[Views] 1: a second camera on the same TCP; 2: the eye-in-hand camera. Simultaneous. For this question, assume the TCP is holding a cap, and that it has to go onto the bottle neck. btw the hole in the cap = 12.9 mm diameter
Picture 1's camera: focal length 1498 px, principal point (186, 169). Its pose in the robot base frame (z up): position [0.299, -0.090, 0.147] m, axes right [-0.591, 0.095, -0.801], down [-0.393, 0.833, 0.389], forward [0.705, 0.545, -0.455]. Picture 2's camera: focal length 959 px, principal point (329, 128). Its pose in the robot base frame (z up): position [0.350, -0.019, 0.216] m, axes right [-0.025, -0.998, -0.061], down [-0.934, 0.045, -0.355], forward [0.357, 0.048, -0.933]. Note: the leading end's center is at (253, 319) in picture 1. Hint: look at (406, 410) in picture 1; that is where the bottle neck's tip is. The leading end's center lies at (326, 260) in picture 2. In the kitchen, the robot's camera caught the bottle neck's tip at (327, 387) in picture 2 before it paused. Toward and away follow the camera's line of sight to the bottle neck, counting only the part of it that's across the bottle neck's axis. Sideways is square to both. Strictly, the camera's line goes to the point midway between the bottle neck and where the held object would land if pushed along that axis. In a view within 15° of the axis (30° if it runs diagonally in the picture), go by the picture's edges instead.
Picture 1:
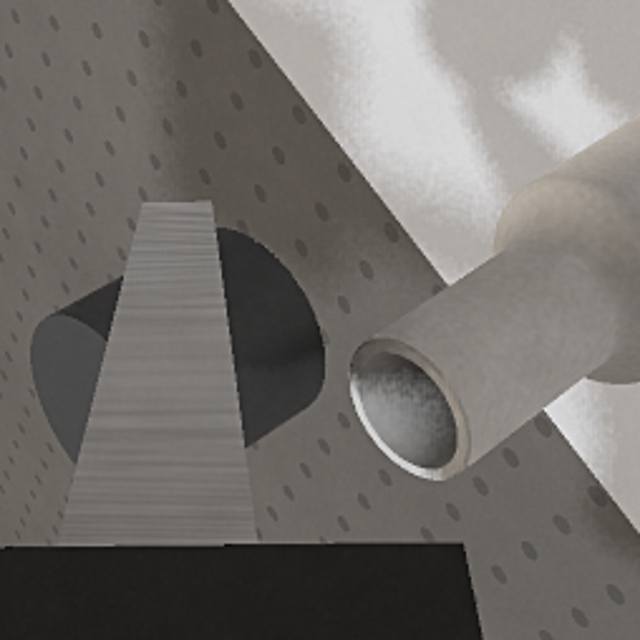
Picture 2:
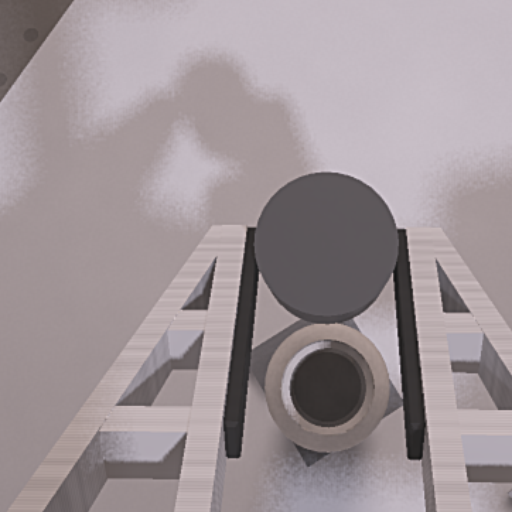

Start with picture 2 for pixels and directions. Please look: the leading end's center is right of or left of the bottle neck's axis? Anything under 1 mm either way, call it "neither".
neither
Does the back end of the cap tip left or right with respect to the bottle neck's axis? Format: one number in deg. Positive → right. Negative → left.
0
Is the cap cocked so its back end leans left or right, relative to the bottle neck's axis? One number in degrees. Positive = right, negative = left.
0
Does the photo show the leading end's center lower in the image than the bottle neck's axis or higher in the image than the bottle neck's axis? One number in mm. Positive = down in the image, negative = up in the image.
-16.4
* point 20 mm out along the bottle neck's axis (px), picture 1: (216, 546)
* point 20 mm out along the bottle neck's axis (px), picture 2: (328, 388)
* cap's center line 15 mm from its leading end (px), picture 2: (326, 244)
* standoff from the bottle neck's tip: 0.2 mm
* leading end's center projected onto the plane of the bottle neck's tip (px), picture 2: (326, 260)
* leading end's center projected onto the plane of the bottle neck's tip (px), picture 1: (255, 318)
